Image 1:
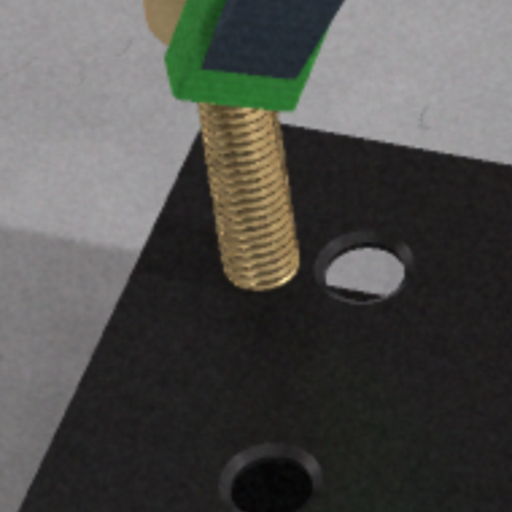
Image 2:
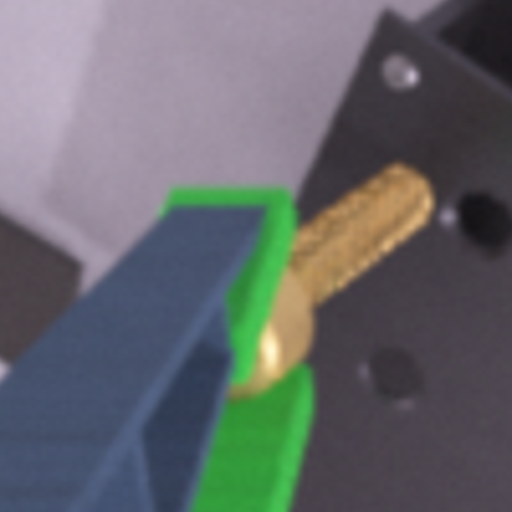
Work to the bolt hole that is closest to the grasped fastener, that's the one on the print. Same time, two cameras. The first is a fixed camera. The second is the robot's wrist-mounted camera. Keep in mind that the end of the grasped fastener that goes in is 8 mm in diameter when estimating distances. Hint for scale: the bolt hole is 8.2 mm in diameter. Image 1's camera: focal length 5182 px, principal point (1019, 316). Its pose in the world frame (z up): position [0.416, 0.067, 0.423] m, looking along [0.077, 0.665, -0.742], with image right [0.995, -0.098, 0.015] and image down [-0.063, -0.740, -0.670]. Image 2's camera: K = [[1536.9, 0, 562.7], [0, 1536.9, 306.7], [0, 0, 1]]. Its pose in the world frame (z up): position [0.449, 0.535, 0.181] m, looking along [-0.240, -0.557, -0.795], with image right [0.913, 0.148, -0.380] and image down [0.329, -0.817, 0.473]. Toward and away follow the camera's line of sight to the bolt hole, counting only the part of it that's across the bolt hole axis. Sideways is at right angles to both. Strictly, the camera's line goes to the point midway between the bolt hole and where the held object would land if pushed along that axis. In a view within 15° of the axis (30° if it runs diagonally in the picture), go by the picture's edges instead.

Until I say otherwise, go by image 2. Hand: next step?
Swing the grasped fastener's rear end 3° toward the bottom of the picture and 3° further from the camera, pivoting on its tip. Shift the grasped fastener 9 mm toward the bottom of the picture and 5 mm nearer to the camera. Then push it straight in.

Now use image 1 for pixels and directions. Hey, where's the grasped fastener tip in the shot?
(262, 266)

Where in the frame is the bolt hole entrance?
(364, 266)

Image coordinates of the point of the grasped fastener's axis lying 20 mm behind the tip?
(239, 122)

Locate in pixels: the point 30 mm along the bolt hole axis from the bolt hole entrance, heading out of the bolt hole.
(340, 62)

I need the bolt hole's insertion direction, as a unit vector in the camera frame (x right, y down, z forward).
[-0.02, 0.67, 0.74]

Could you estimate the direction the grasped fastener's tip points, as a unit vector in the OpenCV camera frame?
[0.01, 0.72, 0.69]

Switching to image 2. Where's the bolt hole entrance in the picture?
(479, 223)

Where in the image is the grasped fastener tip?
(404, 195)

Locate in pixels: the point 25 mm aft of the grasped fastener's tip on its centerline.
(301, 271)

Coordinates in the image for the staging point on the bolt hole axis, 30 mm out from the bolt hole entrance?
(364, 340)

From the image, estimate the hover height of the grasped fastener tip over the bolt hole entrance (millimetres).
0 mm

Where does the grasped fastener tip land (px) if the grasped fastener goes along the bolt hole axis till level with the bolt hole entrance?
(406, 194)

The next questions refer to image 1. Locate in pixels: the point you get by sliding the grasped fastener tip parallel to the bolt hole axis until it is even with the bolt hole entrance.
(262, 269)

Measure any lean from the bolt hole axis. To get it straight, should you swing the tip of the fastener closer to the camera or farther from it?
farther

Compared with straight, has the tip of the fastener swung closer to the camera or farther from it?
closer
